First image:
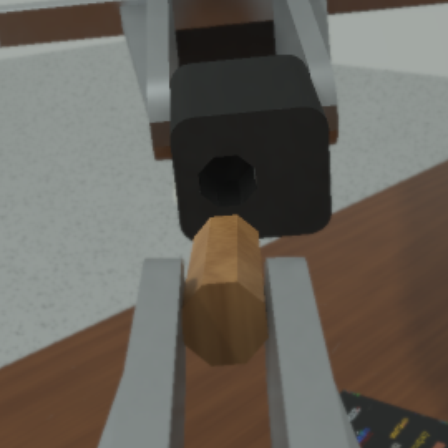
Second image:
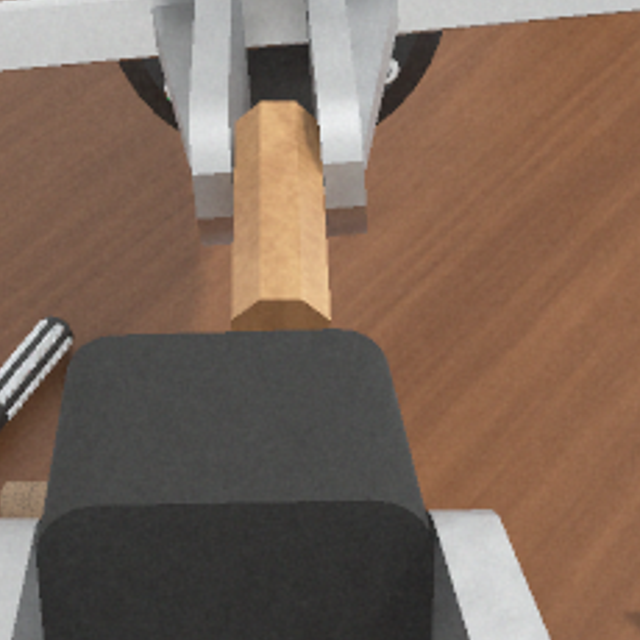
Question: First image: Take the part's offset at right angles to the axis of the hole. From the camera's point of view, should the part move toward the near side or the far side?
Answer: Toward the far side.

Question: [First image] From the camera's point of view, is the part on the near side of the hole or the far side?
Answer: The near side.

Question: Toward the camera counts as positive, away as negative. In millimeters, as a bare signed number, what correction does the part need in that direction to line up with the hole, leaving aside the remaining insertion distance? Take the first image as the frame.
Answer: -1.1

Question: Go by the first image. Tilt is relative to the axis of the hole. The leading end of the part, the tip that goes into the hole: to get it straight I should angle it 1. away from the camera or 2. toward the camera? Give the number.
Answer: 2

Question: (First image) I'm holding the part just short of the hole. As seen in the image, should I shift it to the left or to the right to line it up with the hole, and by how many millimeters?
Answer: To the right, 1.3 mm

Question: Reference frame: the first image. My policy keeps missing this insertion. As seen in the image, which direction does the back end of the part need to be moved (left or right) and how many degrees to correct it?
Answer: Right, 2.1 degrees

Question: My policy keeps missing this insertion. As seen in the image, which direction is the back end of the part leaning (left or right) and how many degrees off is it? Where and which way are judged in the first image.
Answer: Left, 2.1 degrees
